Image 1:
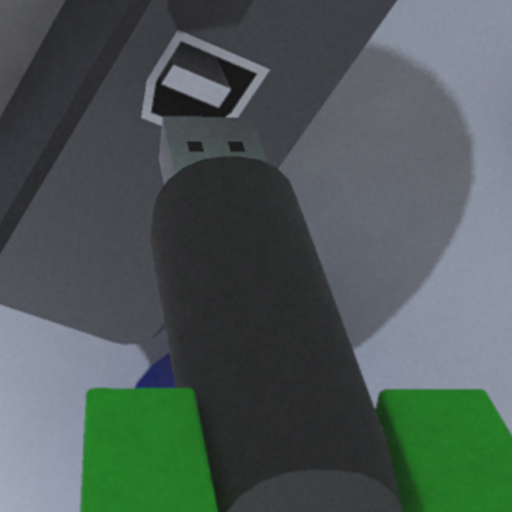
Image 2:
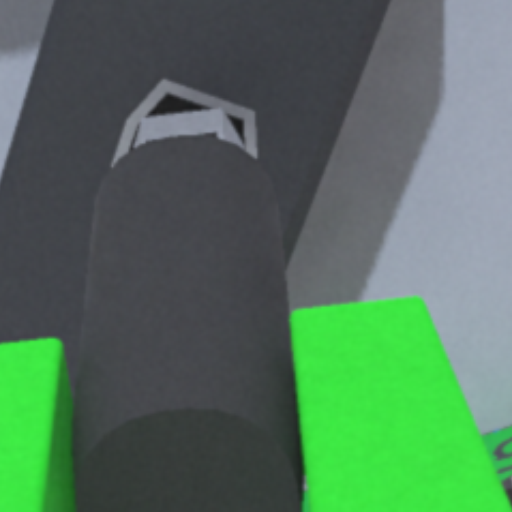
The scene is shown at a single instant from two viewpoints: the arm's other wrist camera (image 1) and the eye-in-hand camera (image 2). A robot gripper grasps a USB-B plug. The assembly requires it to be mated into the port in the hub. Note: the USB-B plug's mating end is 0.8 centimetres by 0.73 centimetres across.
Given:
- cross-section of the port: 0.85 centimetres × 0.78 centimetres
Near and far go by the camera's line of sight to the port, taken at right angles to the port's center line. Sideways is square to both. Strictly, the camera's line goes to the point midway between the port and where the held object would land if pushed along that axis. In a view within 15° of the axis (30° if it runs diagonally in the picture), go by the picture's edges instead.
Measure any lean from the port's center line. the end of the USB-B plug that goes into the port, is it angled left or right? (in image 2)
left
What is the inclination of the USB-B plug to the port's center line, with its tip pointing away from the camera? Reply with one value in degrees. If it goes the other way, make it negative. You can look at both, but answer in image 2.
-1
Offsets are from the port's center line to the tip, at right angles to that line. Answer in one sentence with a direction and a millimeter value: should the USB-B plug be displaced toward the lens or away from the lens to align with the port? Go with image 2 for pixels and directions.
It should be displaced 2.1 mm away from the lens.
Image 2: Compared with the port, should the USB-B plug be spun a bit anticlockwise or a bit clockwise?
clockwise
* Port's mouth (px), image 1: (198, 90)
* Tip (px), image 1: (203, 151)
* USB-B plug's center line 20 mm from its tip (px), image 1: (237, 276)
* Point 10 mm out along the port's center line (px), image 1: (220, 146)
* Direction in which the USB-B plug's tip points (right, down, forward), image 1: [0.00, -0.54, 0.84]
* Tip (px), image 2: (188, 161)
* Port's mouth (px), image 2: (188, 154)
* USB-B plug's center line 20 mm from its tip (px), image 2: (188, 279)
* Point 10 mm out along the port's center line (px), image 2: (176, 199)
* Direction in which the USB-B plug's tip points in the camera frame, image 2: [0.00, -0.51, 0.86]
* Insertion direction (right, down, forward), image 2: [0.08, -0.47, 0.88]
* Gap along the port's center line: 7.7 mm
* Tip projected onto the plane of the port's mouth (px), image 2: (197, 128)
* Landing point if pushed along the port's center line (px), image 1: (186, 108)
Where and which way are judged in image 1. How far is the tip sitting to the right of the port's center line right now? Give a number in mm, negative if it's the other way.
-1.6
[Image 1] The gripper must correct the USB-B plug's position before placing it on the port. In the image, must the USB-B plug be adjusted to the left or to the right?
To the right
